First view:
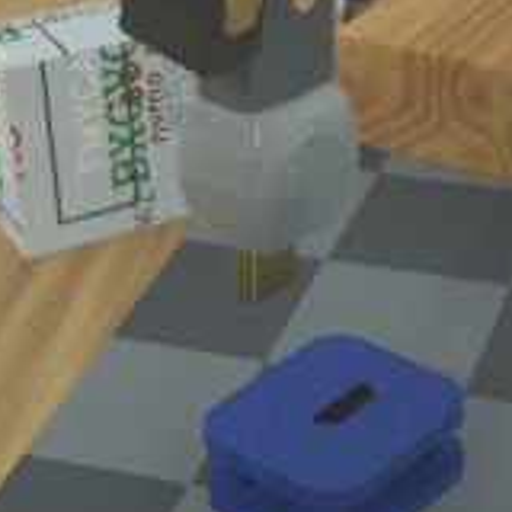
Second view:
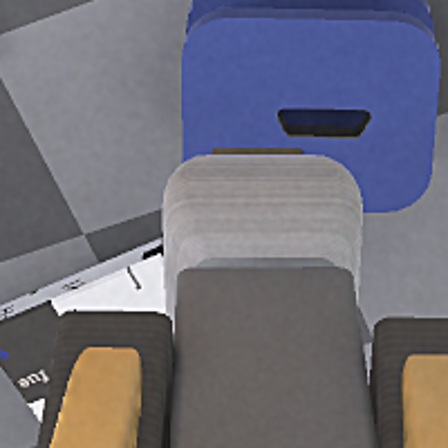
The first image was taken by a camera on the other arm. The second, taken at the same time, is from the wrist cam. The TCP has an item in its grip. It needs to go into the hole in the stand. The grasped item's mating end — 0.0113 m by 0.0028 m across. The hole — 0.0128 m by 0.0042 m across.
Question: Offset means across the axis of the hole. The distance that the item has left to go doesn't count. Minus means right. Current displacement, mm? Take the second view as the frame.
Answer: 9 mm

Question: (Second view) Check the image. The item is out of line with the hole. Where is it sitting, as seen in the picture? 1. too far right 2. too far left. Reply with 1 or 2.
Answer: 2

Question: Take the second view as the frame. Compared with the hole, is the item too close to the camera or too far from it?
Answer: Too close

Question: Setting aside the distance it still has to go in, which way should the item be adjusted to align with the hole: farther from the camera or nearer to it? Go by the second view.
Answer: Farther

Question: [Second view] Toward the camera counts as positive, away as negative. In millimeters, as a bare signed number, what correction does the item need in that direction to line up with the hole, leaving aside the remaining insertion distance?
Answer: -7

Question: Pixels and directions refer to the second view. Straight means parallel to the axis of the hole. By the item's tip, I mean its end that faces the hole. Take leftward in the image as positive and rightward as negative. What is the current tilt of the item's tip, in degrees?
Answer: 3°

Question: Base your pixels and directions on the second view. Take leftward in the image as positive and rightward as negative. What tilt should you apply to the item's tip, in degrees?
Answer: -3°

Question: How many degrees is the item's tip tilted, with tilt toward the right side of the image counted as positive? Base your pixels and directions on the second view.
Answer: -3°
